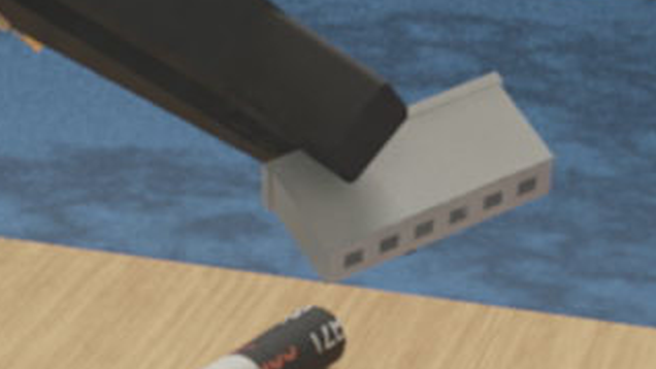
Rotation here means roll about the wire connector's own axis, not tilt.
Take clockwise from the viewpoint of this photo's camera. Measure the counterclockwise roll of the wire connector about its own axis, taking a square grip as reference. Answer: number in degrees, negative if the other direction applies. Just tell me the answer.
-25
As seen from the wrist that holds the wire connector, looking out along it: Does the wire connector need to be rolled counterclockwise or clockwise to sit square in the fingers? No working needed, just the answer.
Clockwise
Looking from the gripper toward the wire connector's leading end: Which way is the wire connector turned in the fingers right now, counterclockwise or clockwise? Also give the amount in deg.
Counterclockwise, 25°
